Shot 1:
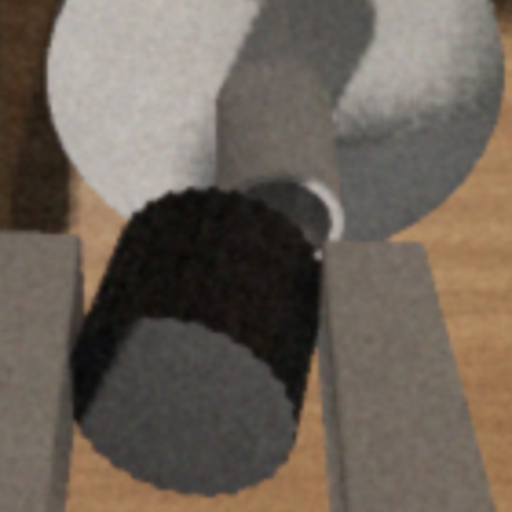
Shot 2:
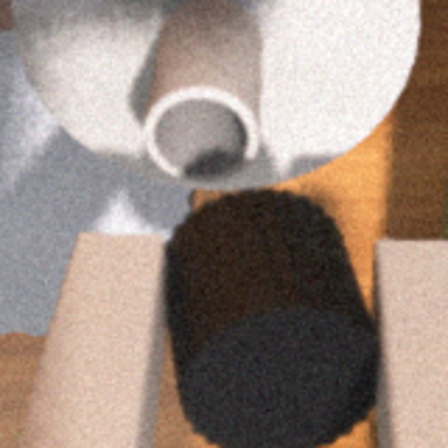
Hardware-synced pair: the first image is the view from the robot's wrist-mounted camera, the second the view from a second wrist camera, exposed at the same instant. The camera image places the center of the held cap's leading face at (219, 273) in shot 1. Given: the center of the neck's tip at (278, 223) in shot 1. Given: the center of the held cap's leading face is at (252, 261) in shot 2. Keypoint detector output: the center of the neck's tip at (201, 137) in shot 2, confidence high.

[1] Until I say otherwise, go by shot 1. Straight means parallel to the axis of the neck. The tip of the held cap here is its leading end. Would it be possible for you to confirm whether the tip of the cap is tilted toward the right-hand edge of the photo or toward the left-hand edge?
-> It is tilted toward the right-hand edge.
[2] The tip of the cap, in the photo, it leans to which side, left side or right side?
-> right
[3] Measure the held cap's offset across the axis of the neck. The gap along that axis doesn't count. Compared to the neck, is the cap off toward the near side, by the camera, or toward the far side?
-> Toward the near side, 5.2 mm.
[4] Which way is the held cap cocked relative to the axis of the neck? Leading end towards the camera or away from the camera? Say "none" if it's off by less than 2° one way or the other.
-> none
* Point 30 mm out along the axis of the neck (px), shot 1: (291, 484)
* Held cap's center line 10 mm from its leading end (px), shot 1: (193, 357)
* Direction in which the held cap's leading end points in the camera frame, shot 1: [0.28, -0.48, 0.83]
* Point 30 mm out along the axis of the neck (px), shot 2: (179, 352)
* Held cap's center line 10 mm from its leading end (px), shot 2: (271, 338)
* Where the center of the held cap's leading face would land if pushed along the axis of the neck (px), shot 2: (255, 178)
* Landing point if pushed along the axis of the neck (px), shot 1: (219, 178)
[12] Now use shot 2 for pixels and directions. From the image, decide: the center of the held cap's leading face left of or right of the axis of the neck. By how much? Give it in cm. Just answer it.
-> Right, 0.57 cm
